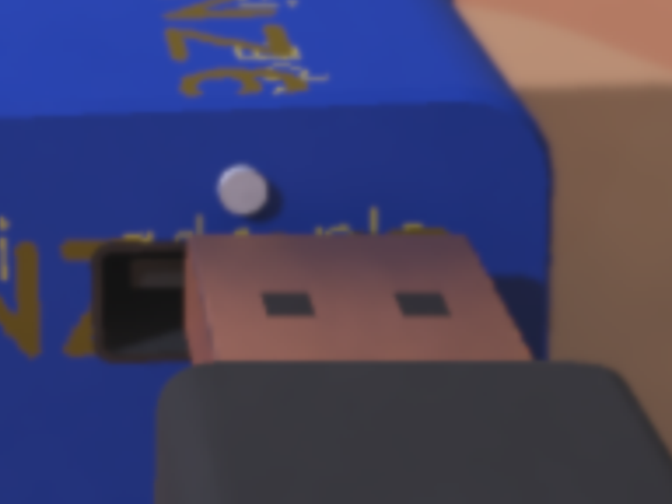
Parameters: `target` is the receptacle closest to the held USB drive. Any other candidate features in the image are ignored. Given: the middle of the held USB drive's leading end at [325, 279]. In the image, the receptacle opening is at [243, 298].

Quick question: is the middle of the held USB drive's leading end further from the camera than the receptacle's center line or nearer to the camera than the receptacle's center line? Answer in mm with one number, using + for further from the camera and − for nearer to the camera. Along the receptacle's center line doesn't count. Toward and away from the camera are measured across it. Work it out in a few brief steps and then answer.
Tip at [325, 279], receptacle at [243, 298]
Gap along the axis ≈ 1.5 mm
Pushed straight in, it lands at [318, 260]
Its miss has a component of 15.6 px nearer to the camera
Scale that way ≈ 20.84 px/mm
Offset = 15.6 / 20.84 = 0.7 mm
So: -0.7
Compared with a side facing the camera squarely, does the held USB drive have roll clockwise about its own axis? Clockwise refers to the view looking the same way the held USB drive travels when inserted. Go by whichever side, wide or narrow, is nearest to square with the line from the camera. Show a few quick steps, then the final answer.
Across its tip, its midline runs from [185, 279] to [464, 279]
Square to the camera, that would run from [192, 322] to [458, 235]
So it's rolled about 20° clockwise
So: yes
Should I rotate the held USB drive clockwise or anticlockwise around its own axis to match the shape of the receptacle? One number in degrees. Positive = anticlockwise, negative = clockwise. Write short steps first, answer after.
Across its tip, its midline runs from [185, 279] to [464, 279]
Matched to the receptacle, that would run from [185, 284] to [465, 274]
So it's rolled about 2° clockwise
So: +2
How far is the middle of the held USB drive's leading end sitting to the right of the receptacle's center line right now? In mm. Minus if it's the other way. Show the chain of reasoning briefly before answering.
Tip at [325, 279], receptacle at [243, 298]
Gap along the axis ≈ 1.5 mm
Pushed straight in, it lands at [318, 260]
Its miss has a component of 83.1 px to the right
Scale that way ≈ 22.85 px/mm
Offset = 83.1 / 22.85 = 3.6 mm
So: +3.6
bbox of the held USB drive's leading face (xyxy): [184, 230, 467, 326]
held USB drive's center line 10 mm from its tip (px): [376, 423]
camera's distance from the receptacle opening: 8.1 cm
